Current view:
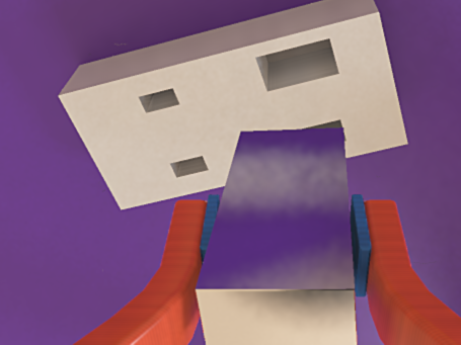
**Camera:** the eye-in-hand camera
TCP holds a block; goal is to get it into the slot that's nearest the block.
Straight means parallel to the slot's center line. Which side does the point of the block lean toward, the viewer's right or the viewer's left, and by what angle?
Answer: The viewer's right, 5°
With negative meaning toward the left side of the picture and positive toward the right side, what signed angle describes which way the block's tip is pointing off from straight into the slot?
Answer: +5°
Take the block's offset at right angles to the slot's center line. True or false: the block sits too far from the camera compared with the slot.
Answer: False
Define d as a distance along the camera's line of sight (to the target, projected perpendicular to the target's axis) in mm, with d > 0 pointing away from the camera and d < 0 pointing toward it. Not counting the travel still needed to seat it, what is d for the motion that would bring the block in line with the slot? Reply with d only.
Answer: 4.3
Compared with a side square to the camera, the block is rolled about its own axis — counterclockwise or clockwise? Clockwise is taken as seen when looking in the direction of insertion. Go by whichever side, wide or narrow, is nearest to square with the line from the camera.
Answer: Counterclockwise
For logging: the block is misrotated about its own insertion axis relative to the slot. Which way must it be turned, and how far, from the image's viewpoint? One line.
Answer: counterclockwise 11 degrees
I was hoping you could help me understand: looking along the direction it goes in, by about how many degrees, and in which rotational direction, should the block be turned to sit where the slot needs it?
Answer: 11° counterclockwise
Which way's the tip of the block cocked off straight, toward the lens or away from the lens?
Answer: Away
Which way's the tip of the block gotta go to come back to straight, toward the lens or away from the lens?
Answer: Toward
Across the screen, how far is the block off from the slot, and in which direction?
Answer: 3.0 mm to the left
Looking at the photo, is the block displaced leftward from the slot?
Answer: Yes
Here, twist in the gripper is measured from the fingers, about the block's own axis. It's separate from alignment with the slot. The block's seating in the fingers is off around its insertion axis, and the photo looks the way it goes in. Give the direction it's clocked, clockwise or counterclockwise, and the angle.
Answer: counterclockwise, 5°
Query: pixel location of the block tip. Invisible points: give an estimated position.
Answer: [293, 152]
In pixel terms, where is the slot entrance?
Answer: [297, 65]
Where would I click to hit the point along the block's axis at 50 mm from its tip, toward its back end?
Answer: [278, 306]
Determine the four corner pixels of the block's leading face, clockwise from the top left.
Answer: [240, 130], [343, 127], [346, 174], [246, 176]
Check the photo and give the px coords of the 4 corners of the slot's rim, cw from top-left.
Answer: [255, 57], [329, 38], [339, 73], [267, 91]
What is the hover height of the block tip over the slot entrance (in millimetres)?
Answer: 57.0 mm
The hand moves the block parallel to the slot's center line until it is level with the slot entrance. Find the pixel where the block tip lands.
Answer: [289, 55]
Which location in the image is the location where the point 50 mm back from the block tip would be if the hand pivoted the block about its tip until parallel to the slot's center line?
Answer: [302, 322]
